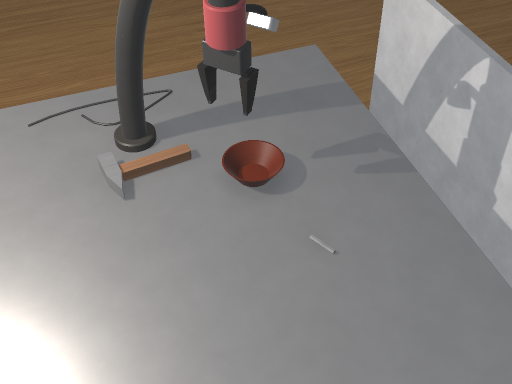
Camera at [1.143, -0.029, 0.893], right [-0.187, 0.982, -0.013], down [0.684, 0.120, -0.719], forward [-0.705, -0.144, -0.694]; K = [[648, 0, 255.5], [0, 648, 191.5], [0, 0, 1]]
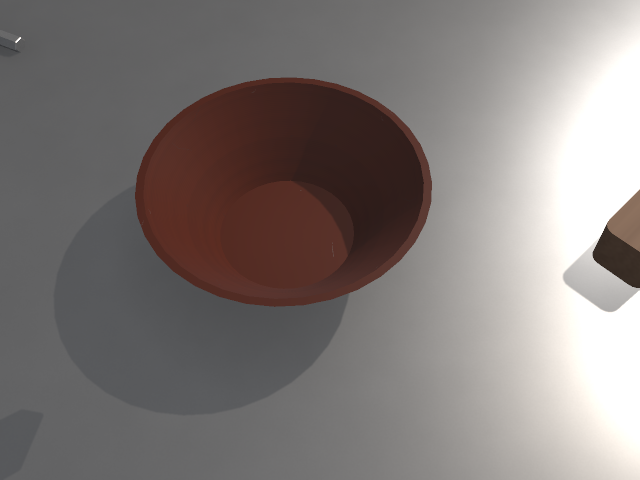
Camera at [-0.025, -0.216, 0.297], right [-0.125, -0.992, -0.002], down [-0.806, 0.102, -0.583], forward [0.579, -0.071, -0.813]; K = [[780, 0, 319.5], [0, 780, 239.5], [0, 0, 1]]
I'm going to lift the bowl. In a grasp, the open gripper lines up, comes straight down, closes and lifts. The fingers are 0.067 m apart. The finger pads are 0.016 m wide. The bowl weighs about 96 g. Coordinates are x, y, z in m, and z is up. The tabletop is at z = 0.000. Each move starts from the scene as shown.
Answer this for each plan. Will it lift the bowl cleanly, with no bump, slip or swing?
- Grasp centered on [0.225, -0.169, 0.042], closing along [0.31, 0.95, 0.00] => No
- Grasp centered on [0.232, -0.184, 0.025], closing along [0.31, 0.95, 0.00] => No
